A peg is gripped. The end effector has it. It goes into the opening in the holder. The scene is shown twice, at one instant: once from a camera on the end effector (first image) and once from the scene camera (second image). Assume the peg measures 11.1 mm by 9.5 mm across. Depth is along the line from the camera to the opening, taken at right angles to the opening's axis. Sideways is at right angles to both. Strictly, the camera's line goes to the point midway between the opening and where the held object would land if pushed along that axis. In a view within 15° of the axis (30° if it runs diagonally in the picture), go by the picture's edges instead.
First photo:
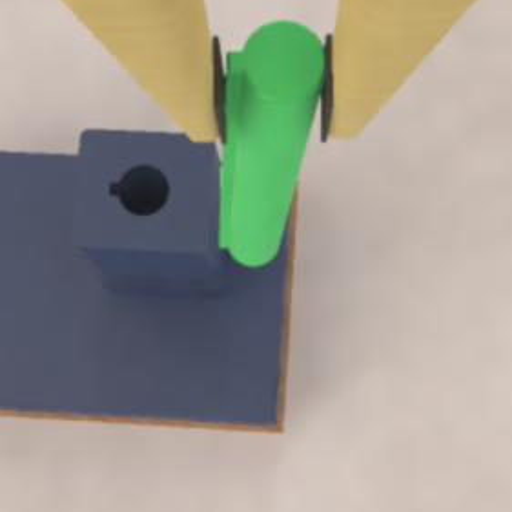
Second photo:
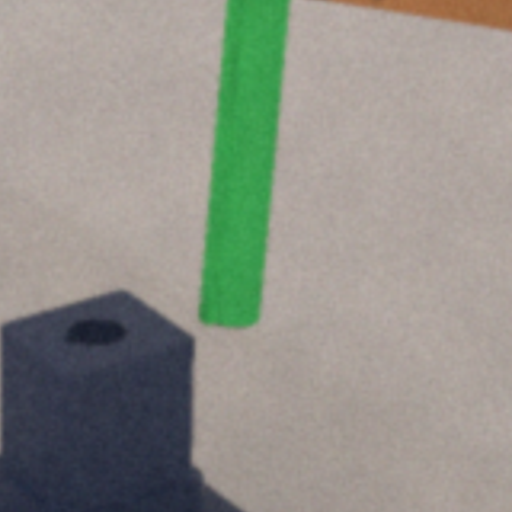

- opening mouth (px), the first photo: (143, 190)
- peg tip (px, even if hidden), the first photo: (253, 241)
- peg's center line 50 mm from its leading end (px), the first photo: (269, 147)
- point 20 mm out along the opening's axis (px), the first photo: (123, 156)
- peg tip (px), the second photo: (231, 318)
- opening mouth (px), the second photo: (96, 332)
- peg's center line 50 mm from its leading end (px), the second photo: (257, 35)
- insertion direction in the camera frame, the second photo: [0.01, 0.92, 0.40]
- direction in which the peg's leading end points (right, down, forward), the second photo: [-0.06, 0.94, 0.33]
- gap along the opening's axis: 0.6 mm
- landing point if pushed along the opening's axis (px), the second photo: (231, 321)
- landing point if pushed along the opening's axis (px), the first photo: (253, 241)
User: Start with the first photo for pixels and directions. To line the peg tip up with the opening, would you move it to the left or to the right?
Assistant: left
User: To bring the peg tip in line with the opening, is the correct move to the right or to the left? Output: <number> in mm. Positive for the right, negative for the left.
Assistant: -15.0
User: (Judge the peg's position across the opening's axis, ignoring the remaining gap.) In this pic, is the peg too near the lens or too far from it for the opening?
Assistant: Too near
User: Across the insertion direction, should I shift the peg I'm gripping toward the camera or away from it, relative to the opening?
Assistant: I should shift it away from the camera.
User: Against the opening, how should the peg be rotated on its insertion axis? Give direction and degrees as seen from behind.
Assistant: Clockwise 4.6°
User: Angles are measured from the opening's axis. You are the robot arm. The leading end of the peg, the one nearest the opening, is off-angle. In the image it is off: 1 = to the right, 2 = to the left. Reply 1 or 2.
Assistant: 2
